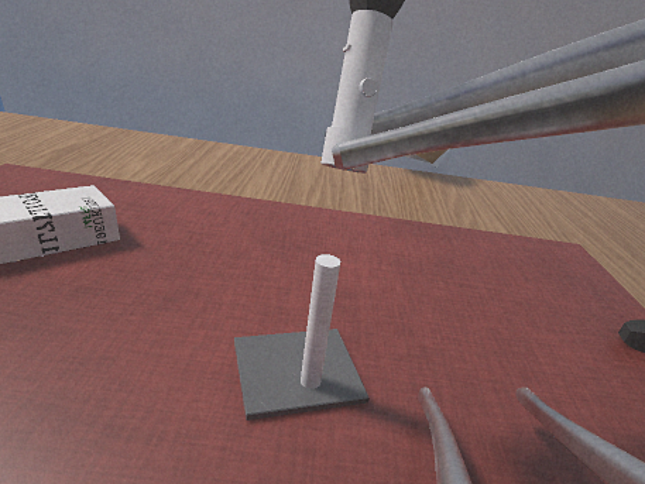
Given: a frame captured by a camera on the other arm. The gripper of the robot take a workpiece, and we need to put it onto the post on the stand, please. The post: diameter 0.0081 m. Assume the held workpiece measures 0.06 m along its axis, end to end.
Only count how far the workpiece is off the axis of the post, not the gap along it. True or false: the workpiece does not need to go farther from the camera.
False
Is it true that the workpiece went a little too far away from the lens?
No
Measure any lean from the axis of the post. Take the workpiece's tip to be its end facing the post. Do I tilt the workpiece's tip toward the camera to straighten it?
No.
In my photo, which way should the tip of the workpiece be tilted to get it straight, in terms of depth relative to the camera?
Away from the camera
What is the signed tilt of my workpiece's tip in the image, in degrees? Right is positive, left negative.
-2.6°
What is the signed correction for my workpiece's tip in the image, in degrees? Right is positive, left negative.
2.6°
